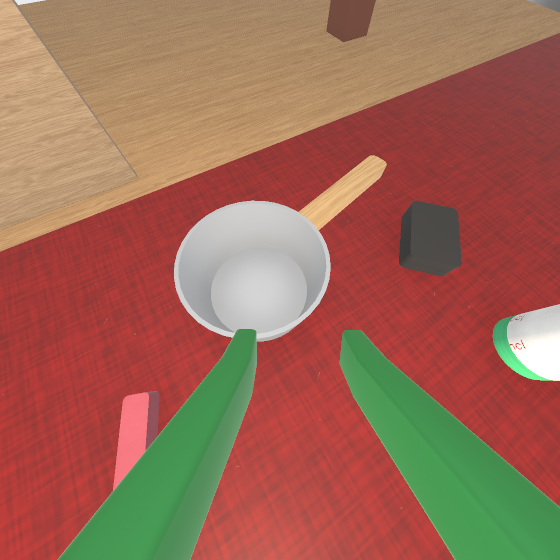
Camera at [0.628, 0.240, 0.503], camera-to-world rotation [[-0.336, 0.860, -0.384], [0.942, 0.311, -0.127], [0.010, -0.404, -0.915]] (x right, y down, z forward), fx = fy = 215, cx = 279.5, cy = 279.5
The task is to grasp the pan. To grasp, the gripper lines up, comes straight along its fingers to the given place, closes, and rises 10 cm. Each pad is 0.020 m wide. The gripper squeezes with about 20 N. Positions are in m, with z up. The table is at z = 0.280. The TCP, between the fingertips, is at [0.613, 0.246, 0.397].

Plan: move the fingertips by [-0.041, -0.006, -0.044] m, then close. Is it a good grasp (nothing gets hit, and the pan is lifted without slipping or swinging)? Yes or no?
No
